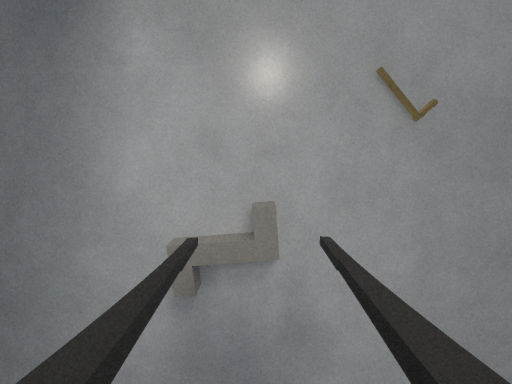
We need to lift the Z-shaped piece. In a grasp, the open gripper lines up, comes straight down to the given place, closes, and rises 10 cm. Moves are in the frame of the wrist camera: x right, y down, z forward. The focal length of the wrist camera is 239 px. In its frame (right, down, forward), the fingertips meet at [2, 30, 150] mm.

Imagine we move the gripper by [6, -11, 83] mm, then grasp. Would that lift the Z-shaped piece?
No.

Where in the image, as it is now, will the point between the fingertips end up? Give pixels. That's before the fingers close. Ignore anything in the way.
[264, 211]

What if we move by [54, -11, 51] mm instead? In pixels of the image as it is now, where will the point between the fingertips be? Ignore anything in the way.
[322, 215]

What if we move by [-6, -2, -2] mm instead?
[248, 237]
